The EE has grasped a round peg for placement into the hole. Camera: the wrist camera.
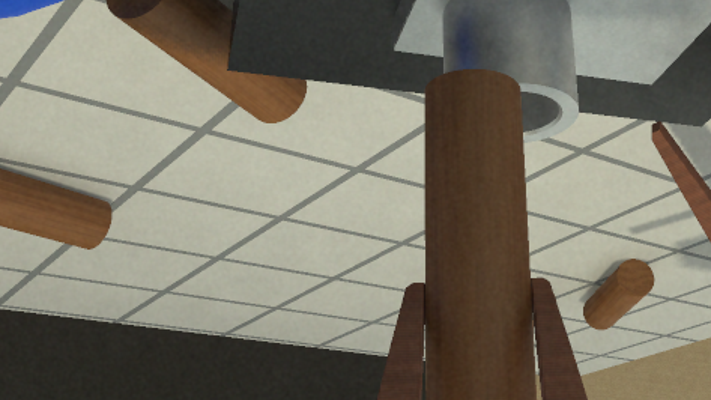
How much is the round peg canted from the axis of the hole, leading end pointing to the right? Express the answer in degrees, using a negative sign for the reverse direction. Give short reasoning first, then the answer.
Leading end at [472, 92]
50 mm back along its center line: [480, 375]
If it were straight, that would be at [481, 375]
The difference has a component of 0.6 px to the left
At about 6.43 px/mm, that's 0.6 / 6.43 = 0.1 mm
Its tail end leans asin(0.1 / 50) = 0° that way
Answer: 0
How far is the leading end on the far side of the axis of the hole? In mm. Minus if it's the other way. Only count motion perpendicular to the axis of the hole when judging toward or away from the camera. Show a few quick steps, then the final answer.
Leading end at [472, 92], hole at [511, 115]
Gap along the axis ≈ 1.2 mm
Pushed straight in, it lands at [472, 86]
Its miss has a component of 30.4 px nearer to the camera
Scale that way ≈ 2.51 px/mm
Offset = 30.4 / 2.51 = 12.1 mm
Answer: -12.1
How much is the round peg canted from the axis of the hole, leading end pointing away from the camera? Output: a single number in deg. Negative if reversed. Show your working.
If it were straight, the round peg would be seen about 62° from end-on
It's seen about 62° from end-on
Its tail end leans 62 - 62 = 0°
Answer: 0
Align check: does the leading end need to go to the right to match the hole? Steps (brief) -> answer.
Leading end at [472, 92], hole at [511, 115]
Gap along the axis ≈ 1.2 mm
Pushed straight in, it lands at [472, 86]
Its miss has a component of 38.1 px to the left
Scale that way ≈ 5.45 px/mm
Offset = 38.1 / 5.45 = 7.0 mm
Answer: Yes
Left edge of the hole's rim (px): [463, 117]
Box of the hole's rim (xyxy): [464, 93, 559, 135]
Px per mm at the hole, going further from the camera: 2.4
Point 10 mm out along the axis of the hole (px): [514, 163]
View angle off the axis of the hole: 63°
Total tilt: 0°
